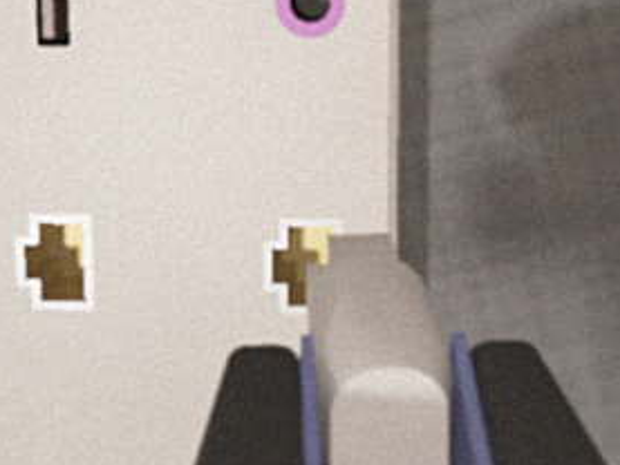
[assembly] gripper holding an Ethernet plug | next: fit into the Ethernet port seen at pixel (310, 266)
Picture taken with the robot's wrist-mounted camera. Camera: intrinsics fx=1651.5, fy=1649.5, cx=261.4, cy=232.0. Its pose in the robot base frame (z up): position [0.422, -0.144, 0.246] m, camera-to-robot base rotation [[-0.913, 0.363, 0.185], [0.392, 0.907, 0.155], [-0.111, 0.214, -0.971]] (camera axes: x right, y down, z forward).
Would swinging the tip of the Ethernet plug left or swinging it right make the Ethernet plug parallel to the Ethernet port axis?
Right
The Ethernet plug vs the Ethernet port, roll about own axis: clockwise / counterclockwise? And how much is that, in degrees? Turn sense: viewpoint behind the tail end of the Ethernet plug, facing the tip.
0 deg
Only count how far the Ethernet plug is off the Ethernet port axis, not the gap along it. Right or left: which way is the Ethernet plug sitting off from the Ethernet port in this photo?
right
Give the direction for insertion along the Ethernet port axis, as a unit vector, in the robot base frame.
[0.00, 0.00, -1.00]
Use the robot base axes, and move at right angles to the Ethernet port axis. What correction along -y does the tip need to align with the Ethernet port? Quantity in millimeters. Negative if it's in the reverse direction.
-7.6
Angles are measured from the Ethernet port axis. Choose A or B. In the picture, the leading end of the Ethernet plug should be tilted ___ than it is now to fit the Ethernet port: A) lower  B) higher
A
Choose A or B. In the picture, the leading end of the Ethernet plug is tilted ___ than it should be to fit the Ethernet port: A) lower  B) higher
B
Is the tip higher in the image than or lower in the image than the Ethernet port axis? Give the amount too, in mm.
12.5 mm higher
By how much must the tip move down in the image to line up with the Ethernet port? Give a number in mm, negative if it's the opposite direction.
12.5
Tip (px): [358, 285]
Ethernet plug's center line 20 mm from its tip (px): [371, 348]
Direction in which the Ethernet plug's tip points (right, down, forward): [0.00, -0.26, 0.96]
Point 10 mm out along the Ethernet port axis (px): [304, 283]
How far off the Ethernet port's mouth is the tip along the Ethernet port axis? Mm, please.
Can't tell exactly when looking along the axis: probably 46 to 71 mm. A side view would help.
